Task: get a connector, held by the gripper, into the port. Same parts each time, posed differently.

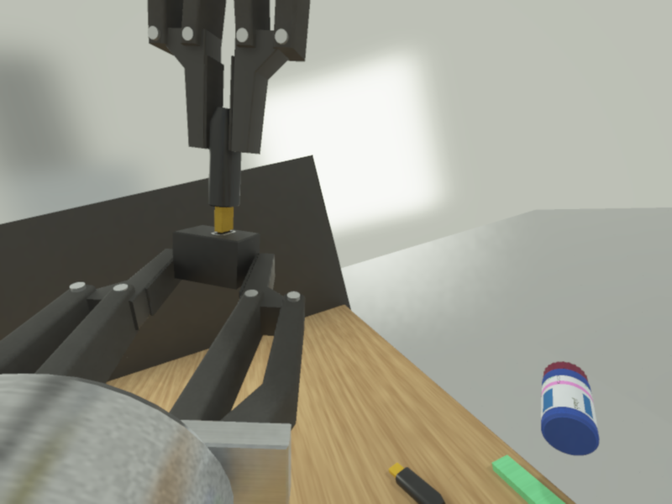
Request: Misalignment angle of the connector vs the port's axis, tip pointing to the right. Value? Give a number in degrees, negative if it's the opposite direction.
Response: 0.0

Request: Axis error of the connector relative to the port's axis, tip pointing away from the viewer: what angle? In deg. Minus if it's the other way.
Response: 0.0

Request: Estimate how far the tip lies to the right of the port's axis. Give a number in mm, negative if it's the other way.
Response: 0.0

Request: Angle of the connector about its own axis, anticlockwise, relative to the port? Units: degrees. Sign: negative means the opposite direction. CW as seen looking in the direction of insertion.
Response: 0.0
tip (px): (223, 230)
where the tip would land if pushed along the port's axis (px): (223, 232)
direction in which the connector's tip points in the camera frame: [-0.10, 0.97, 0.24]
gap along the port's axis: 0.9 mm

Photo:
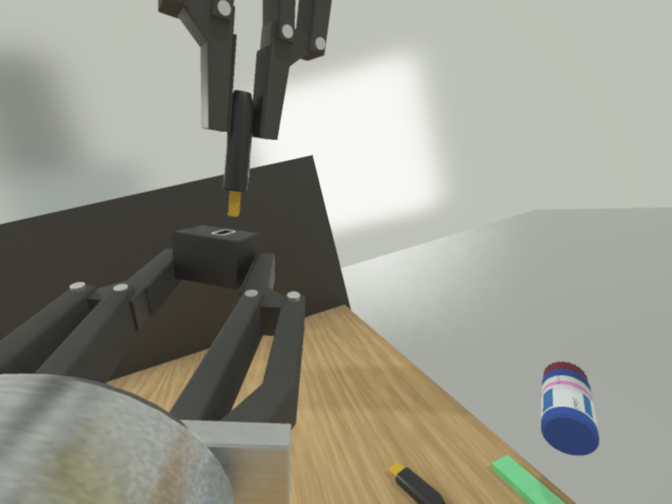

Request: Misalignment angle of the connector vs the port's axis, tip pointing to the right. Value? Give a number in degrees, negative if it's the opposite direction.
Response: -2.4

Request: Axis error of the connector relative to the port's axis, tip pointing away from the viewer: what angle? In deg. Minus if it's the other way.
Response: +1.1

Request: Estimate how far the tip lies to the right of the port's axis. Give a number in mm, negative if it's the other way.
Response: +4.1

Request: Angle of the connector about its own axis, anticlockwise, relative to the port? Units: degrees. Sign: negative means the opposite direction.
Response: +22.9
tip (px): (233, 214)
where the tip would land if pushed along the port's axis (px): (233, 232)
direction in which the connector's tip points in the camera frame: [-0.14, 0.96, 0.25]
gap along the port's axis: 8.1 mm

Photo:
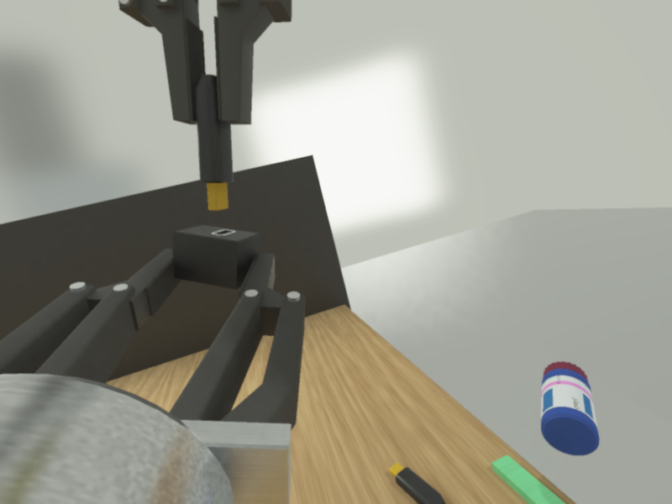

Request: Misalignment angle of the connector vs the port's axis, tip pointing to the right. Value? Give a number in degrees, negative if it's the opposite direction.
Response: +4.1

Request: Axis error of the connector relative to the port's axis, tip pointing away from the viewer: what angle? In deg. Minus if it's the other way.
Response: -2.2

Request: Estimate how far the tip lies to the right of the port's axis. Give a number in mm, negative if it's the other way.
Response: -2.4

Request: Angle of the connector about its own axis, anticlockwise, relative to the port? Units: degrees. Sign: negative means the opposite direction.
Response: +1.2
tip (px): (218, 209)
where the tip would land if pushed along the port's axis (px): (218, 235)
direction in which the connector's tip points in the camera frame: [-0.02, 0.97, 0.23]
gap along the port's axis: 11.2 mm

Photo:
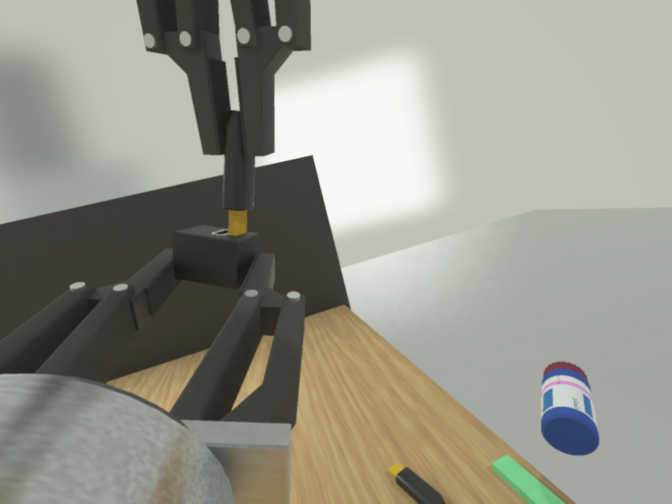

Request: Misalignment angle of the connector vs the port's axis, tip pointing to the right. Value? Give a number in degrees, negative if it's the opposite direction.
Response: +0.2

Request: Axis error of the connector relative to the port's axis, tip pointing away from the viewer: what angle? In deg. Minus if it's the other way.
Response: -0.9

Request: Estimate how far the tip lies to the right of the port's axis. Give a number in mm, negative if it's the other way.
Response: +5.9

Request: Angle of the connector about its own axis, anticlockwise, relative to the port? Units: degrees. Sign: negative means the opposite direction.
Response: 0.0
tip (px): (237, 234)
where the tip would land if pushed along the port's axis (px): (237, 234)
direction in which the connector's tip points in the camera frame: [-0.09, 0.97, 0.23]
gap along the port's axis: 0.2 mm

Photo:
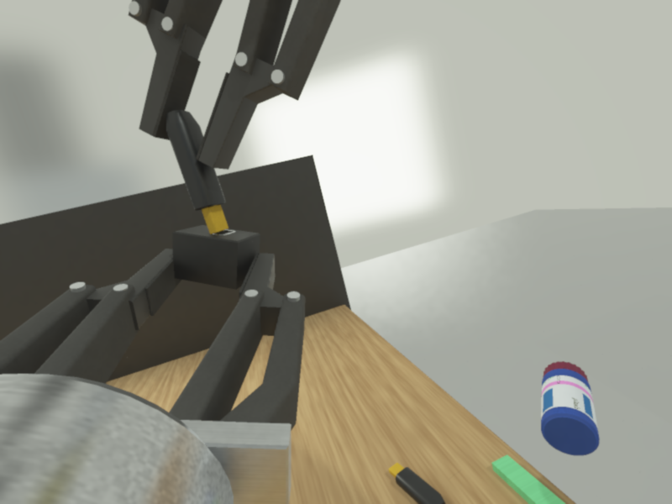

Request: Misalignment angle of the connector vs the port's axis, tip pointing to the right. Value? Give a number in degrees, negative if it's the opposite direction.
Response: +19.9

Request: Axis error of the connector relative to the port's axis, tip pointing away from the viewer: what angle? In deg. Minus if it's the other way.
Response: -9.5

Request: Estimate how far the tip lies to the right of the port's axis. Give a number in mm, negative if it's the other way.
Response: -1.8

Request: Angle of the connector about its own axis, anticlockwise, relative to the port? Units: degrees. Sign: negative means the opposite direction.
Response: 0.0
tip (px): (219, 231)
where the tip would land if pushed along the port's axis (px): (219, 233)
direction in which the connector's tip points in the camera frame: [0.28, 0.94, 0.18]
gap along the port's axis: 1.0 mm

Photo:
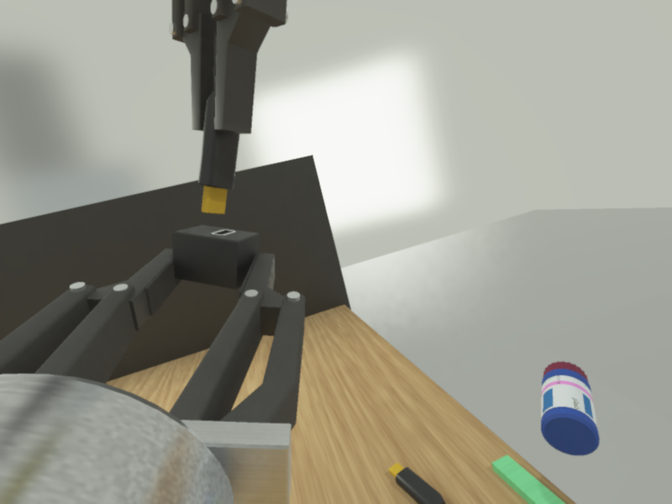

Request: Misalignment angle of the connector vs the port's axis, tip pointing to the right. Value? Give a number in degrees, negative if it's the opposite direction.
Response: -5.0

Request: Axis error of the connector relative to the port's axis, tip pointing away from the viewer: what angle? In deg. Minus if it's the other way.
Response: -3.6

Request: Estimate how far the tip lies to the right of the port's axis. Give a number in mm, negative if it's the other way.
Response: -4.7

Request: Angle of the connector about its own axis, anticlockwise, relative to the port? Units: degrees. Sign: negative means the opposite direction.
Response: -19.1
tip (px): (213, 212)
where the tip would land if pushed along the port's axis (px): (212, 232)
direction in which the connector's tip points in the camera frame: [-0.16, 0.97, 0.16]
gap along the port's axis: 8.5 mm

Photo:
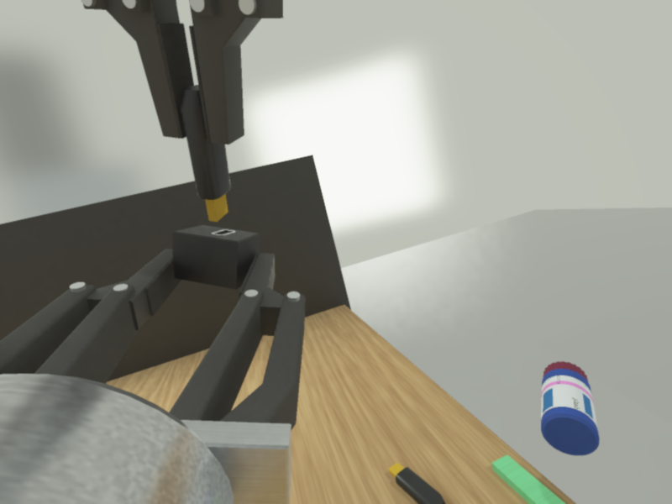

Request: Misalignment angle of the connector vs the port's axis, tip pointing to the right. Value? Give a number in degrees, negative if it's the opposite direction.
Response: +8.9

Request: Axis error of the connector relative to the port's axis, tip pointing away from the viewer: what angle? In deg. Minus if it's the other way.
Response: +19.3

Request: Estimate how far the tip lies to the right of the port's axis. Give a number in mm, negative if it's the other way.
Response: -2.3

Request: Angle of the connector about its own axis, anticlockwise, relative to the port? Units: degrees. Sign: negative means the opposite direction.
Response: 0.0
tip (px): (218, 216)
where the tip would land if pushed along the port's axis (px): (218, 233)
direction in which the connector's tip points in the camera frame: [-0.04, 0.82, 0.57]
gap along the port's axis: 7.8 mm
